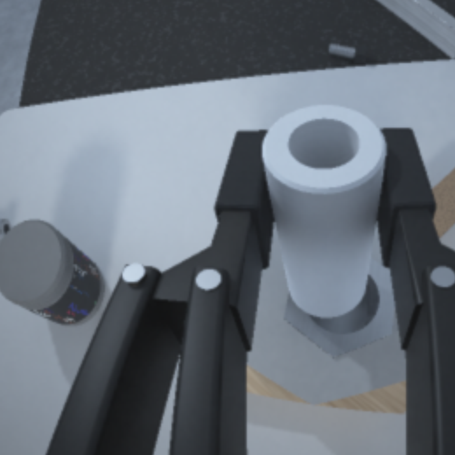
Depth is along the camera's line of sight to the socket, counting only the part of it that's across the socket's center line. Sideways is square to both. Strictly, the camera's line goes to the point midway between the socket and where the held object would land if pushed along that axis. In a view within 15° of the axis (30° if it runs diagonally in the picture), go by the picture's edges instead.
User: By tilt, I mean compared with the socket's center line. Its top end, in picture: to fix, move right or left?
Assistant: right
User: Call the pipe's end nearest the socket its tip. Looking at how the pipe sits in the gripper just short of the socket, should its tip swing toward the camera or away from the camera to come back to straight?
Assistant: Its tip should swing 7° away from the camera.
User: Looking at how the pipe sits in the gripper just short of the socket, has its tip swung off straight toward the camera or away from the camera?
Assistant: Its tip has swung 7° toward the camera.
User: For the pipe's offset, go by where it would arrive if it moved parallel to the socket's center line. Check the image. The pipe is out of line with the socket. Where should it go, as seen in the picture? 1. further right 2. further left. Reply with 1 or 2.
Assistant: 1
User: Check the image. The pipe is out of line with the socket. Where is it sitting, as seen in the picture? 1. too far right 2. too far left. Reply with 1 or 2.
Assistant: 2
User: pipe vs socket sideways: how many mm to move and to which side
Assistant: 7.8 mm, right
